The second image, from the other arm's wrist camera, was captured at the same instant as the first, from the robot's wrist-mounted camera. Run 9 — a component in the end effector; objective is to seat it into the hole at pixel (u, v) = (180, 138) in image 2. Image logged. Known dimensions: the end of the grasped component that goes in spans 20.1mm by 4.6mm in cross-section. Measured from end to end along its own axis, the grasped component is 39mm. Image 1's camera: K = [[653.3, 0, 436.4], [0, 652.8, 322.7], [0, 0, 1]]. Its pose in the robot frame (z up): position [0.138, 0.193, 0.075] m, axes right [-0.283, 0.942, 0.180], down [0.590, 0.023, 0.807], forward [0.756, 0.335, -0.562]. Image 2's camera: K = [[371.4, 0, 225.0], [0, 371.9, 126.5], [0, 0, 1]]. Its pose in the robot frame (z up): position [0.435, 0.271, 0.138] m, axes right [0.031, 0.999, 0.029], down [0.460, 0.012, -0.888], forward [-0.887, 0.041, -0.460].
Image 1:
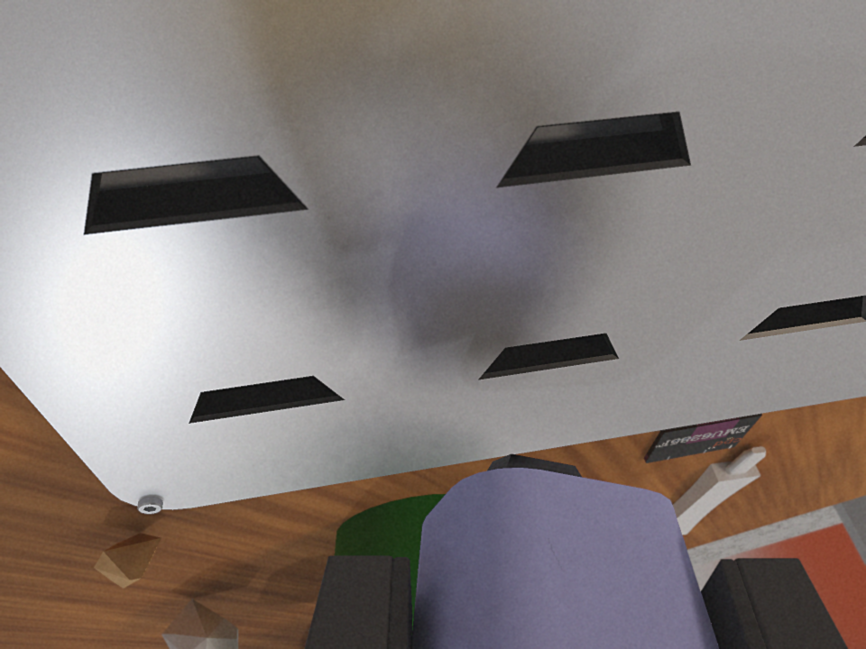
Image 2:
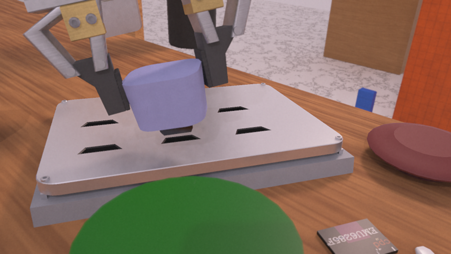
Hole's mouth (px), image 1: (552, 355)
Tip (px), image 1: (538, 464)
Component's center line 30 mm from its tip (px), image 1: (557, 642)
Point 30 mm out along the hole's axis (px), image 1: (612, 517)
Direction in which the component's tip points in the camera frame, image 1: [0.00, -0.77, 0.64]
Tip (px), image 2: (178, 132)
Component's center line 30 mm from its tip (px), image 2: (166, 85)
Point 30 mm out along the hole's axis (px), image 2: (178, 95)
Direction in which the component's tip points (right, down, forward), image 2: [0.17, 0.89, 0.43]
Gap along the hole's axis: 12.1 mm
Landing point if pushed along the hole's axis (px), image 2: (179, 150)
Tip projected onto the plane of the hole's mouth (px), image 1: (521, 408)

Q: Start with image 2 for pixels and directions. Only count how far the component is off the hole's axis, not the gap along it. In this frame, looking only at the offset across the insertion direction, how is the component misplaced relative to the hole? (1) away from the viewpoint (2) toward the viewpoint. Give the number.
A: 2

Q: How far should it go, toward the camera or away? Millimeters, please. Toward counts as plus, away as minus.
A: -16.9 mm

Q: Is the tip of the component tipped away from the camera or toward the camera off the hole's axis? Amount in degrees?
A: Away, 1°

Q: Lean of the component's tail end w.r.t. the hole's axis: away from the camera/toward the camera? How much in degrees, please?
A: Toward, 1°

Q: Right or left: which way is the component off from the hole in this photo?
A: It's off to the left.

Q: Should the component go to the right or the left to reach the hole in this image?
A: The right

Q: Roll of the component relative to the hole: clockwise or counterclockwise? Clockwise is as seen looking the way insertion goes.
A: Clockwise

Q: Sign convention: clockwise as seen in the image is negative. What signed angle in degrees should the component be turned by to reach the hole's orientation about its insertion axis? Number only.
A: 20

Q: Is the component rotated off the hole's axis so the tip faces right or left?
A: Right

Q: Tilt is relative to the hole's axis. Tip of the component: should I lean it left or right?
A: Left.

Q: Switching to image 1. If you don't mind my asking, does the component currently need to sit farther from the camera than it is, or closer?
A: closer

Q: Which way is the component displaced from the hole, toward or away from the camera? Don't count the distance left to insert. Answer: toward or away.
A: away
